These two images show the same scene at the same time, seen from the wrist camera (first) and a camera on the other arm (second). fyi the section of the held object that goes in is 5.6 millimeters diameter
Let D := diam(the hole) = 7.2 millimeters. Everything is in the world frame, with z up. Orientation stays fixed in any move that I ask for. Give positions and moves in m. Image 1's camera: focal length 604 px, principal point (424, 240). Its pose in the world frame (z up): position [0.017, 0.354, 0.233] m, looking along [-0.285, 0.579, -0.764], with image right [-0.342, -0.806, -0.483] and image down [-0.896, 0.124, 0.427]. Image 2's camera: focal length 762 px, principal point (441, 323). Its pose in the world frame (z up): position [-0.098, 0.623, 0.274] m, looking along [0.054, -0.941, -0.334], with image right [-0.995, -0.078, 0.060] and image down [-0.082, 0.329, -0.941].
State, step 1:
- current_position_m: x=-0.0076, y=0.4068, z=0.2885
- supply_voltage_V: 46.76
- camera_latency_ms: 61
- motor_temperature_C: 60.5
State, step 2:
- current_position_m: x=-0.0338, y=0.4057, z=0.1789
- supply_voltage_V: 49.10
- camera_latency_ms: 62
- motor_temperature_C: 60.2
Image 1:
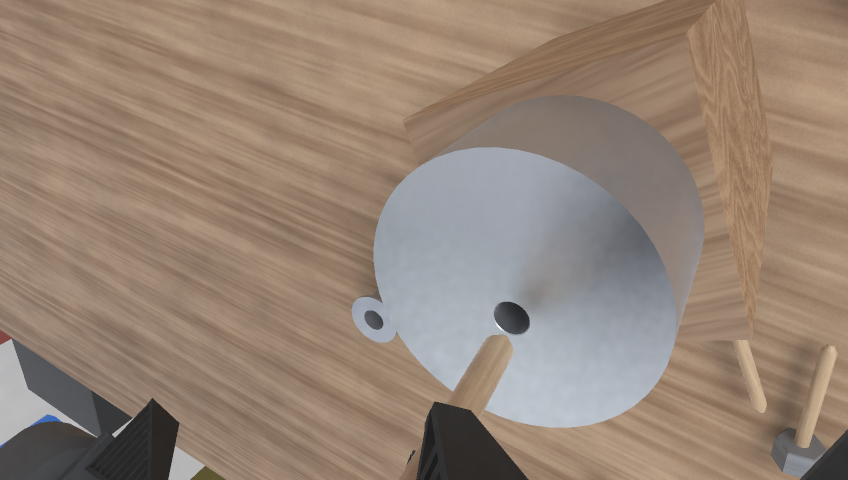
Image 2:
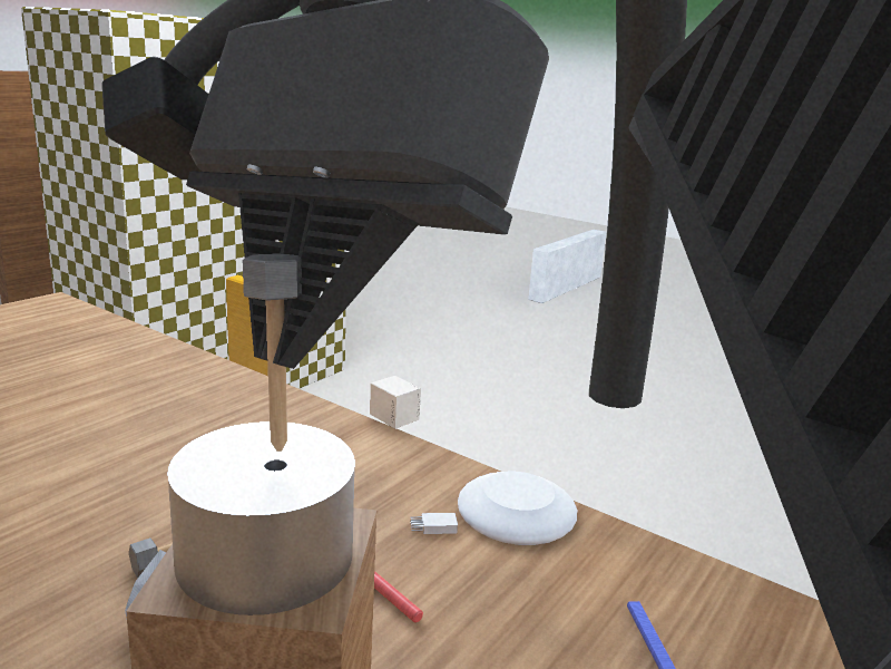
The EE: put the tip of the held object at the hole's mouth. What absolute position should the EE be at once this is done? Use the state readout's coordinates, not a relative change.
x=-0.0327, y=0.4060, z=0.1736
